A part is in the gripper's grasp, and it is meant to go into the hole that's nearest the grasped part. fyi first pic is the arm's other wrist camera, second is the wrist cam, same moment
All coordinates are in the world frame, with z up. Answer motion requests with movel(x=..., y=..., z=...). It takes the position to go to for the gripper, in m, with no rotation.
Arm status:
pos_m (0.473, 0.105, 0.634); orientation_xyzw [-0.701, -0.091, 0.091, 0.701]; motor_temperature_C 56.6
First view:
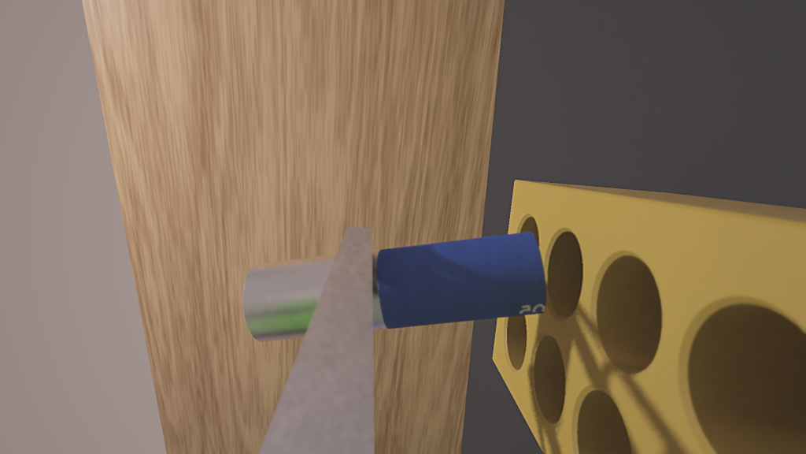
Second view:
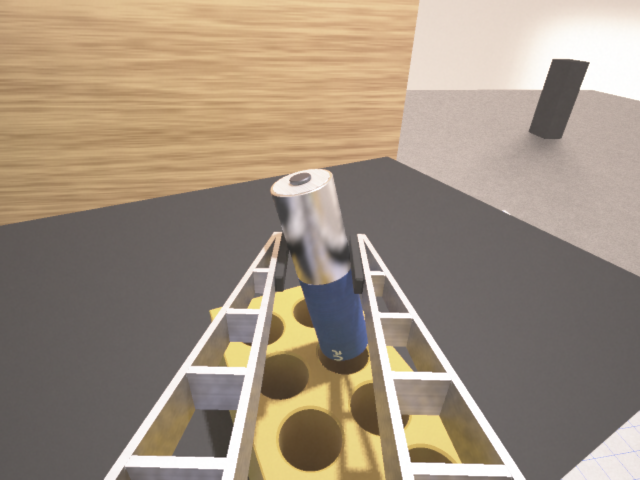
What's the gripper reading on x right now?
0.473

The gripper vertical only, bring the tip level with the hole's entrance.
movel(x=0.473, y=0.105, z=0.628)
